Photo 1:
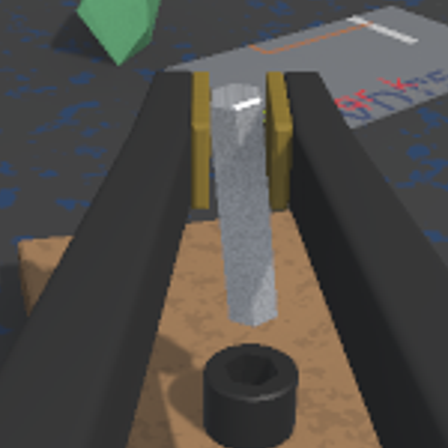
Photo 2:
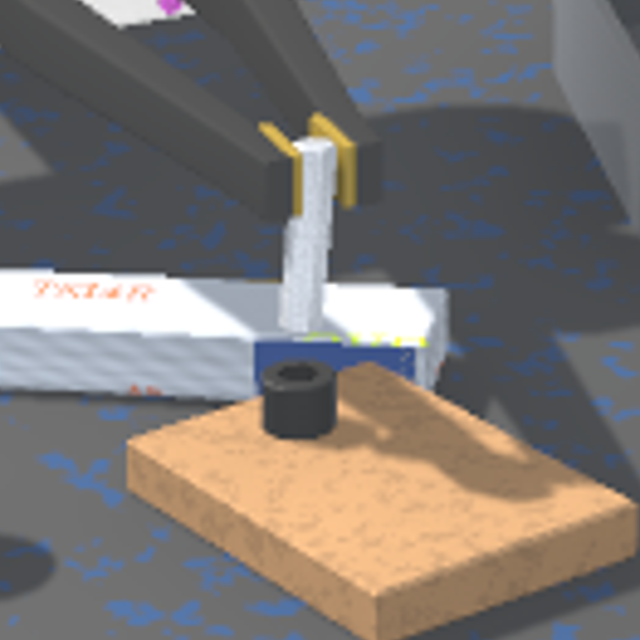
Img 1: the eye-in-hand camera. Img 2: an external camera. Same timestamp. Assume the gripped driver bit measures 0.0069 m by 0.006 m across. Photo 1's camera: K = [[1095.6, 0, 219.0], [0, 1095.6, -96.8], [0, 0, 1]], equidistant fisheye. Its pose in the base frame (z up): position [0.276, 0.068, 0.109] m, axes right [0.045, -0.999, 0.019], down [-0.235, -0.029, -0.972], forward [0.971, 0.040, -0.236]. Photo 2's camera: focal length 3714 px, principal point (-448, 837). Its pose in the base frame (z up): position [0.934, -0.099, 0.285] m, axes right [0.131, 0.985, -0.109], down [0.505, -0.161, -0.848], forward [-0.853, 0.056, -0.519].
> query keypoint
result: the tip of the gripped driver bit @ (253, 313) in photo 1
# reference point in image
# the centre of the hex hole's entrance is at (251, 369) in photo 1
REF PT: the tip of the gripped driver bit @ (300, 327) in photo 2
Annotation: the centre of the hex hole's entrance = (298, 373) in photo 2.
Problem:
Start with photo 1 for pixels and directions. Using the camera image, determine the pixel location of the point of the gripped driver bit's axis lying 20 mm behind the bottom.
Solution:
(241, 177)
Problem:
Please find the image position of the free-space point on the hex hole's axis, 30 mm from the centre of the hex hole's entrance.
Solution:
(259, 167)
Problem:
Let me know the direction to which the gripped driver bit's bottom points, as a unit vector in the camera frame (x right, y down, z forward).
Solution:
[0.08, 0.96, 0.26]
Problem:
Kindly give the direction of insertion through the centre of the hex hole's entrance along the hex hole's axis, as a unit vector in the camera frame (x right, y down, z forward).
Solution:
[-0.02, 0.97, 0.24]
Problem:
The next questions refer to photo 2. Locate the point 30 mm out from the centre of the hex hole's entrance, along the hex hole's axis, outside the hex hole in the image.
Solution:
(297, 202)
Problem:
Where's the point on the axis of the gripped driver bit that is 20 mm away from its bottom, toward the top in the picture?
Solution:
(310, 210)
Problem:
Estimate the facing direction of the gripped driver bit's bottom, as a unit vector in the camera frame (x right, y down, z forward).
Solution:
[0.02, 0.87, 0.48]
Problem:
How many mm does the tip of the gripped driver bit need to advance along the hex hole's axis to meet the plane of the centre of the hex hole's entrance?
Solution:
9 mm
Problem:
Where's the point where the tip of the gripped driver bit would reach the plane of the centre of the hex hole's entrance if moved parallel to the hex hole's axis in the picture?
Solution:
(300, 375)
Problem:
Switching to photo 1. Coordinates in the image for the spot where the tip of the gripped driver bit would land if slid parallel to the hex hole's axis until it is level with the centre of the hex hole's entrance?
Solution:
(250, 365)
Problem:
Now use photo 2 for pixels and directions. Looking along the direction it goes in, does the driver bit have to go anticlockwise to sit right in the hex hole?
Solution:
Yes
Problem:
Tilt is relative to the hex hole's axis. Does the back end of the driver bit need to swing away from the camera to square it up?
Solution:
No
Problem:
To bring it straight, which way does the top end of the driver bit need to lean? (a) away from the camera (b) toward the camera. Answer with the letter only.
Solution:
b
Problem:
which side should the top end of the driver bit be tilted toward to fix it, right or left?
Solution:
left
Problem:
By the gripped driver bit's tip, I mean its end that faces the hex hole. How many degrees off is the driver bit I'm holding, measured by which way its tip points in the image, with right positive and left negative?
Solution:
-5°
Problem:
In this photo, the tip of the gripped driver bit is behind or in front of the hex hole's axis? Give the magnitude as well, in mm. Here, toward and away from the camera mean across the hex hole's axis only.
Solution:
1 mm in front
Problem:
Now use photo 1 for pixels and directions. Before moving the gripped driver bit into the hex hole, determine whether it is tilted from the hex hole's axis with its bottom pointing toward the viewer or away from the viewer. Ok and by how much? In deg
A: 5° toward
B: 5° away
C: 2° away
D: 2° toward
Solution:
C
